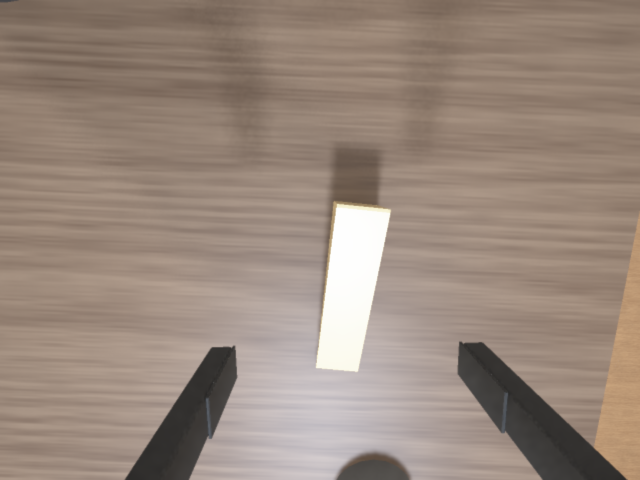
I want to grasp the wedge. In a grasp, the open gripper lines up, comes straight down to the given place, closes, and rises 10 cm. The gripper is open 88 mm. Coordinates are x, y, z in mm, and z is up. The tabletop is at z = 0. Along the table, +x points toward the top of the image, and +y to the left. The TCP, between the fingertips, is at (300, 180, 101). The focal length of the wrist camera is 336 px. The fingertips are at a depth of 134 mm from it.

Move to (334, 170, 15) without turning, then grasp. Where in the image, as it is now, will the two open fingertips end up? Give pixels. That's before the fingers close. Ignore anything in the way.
(282, 240) and (421, 238)

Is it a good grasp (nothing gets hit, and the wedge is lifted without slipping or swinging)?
Yes.

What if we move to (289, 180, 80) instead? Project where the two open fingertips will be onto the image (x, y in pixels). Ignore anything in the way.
(248, 360) and (437, 357)

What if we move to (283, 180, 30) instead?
(265, 327) and (408, 324)

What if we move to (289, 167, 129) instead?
(260, 437) and (532, 432)

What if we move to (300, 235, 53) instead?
(156, 315) and (320, 312)
